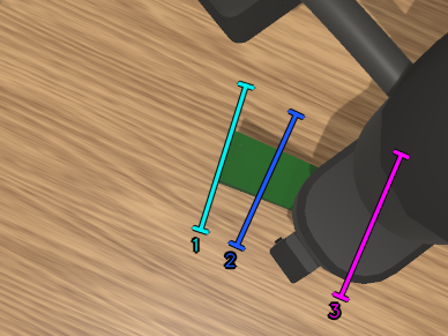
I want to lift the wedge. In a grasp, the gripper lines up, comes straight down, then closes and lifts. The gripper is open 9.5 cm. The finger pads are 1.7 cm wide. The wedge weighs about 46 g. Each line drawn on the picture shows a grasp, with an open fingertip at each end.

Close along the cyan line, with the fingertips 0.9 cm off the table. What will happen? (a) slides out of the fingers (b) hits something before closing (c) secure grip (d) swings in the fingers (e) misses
c
